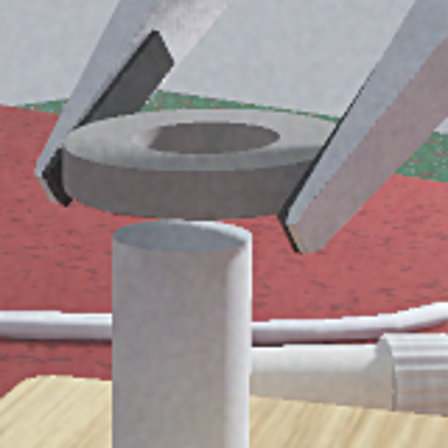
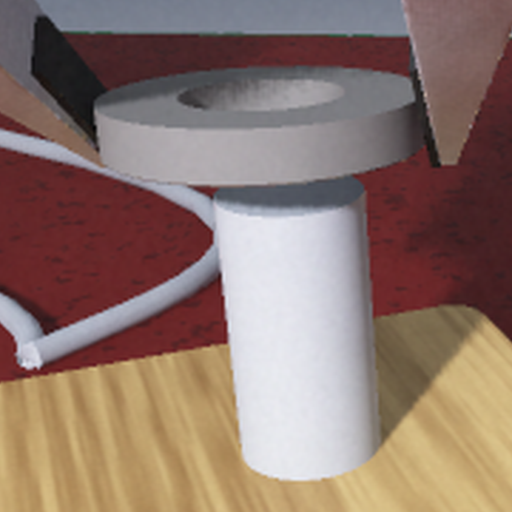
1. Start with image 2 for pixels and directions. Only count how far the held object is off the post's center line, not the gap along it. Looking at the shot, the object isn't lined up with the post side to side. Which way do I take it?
Right

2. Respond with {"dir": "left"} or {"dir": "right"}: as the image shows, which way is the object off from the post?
{"dir": "left"}

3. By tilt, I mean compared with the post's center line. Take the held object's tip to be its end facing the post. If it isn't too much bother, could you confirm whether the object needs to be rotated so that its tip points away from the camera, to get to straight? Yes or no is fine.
Yes

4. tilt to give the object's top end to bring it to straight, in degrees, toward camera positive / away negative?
+3.0°

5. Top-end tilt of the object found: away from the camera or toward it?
The top end is tilted 3.0° away from the camera.

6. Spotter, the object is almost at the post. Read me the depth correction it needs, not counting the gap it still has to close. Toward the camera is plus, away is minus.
-3.1 mm
